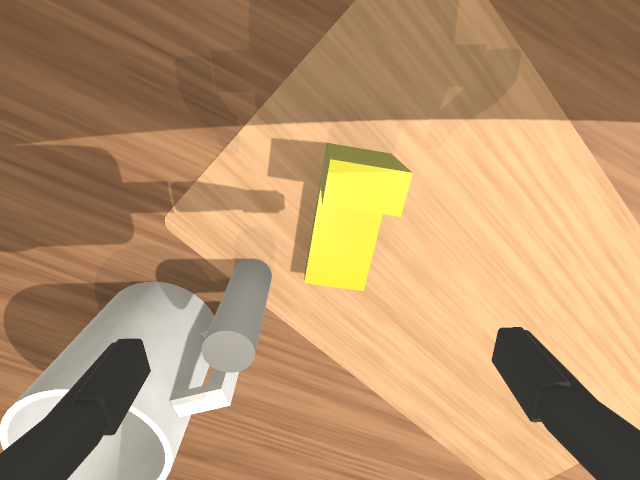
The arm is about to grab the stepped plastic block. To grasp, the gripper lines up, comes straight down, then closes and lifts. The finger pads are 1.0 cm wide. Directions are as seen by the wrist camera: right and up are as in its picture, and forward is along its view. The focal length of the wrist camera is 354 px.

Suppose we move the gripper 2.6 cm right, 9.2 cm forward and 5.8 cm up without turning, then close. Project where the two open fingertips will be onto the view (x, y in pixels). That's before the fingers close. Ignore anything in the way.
[276, 196] and [459, 191]

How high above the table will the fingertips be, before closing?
2.1 cm

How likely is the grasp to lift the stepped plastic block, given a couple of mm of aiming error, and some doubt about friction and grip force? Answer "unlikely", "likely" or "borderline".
borderline

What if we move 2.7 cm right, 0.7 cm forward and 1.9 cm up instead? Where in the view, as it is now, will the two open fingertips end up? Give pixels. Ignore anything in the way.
[245, 285] and [570, 275]

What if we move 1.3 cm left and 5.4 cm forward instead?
[176, 315] and [404, 308]

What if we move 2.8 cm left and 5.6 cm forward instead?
[146, 314] and [371, 307]
